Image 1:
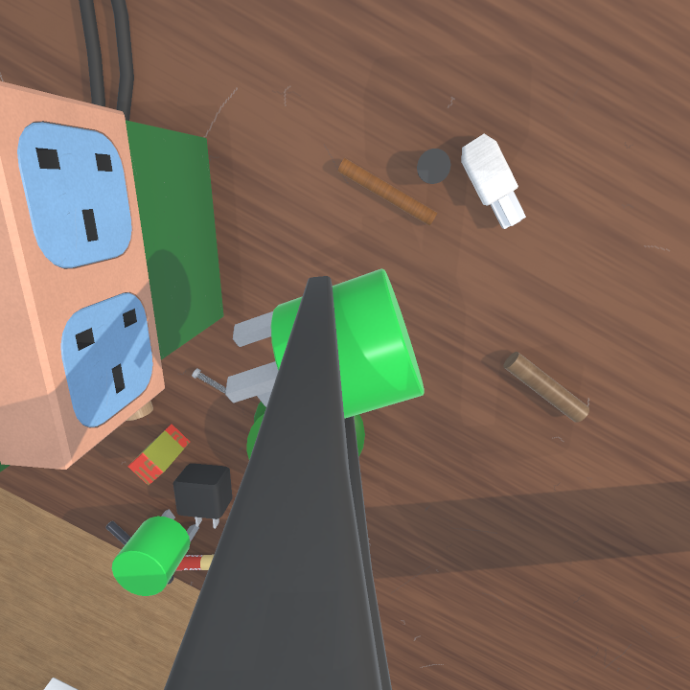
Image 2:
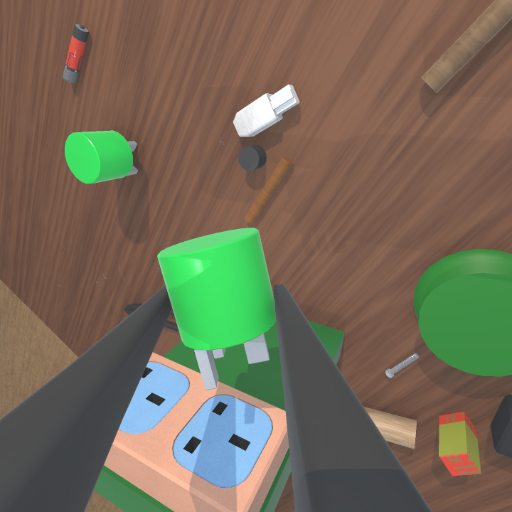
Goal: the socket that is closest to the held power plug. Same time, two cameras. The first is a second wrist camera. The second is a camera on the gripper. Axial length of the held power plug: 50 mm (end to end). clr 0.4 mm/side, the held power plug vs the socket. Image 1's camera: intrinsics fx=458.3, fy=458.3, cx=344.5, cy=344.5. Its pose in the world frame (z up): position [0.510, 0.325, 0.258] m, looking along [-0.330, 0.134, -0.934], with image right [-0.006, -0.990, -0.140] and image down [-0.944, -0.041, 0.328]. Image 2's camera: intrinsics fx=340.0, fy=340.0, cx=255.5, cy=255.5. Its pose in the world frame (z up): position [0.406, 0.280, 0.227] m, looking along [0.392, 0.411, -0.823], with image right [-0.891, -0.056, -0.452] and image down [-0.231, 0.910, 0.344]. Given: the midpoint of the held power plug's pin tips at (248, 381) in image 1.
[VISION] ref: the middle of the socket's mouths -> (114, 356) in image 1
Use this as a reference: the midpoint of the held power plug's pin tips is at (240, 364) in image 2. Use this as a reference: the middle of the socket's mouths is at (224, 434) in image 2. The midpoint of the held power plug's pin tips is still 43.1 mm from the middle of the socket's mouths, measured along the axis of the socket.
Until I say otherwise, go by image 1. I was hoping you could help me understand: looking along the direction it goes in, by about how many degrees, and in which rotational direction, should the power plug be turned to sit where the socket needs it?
27° clockwise
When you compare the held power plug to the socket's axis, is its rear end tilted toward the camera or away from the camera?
toward
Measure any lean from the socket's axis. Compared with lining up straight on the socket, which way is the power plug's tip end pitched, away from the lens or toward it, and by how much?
Away from the lens, 5°
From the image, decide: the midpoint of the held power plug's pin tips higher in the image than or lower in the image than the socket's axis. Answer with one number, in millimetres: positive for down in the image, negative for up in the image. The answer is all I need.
5.5
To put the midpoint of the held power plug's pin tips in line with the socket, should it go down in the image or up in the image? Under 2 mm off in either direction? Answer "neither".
up
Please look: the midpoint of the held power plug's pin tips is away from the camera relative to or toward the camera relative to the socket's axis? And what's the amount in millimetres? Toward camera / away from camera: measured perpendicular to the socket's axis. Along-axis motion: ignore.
away, 2.6 mm
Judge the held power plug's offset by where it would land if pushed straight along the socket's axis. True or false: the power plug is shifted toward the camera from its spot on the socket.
False
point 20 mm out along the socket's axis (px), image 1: (174, 359)
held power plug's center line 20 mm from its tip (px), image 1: (308, 361)
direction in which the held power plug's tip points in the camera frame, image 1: [-0.94, 0.30, 0.18]
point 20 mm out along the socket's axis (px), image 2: (225, 401)
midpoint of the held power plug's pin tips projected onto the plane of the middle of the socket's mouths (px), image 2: (236, 440)
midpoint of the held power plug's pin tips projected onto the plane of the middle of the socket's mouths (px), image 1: (118, 374)
